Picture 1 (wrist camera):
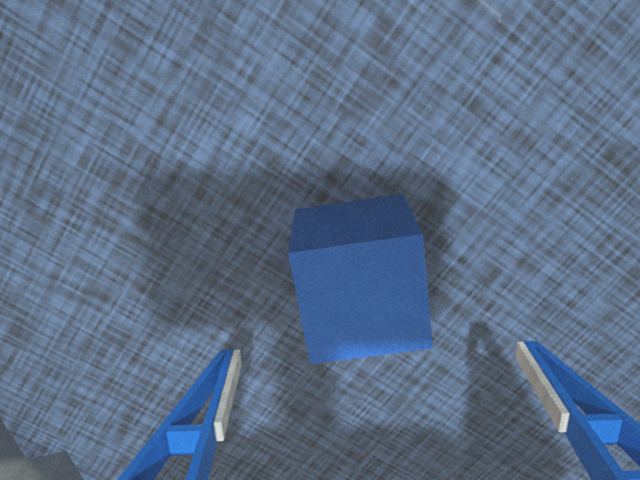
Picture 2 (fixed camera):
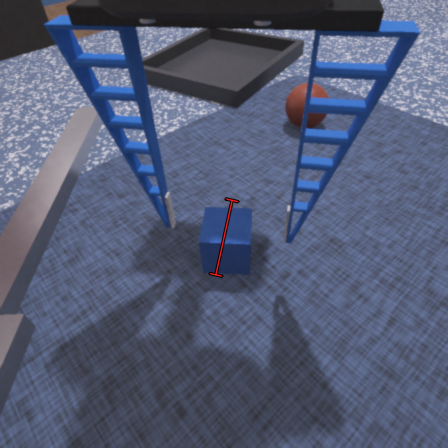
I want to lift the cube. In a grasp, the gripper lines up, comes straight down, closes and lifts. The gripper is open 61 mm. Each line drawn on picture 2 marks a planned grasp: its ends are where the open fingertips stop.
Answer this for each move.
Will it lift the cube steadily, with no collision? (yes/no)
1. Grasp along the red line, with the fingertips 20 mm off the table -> yes
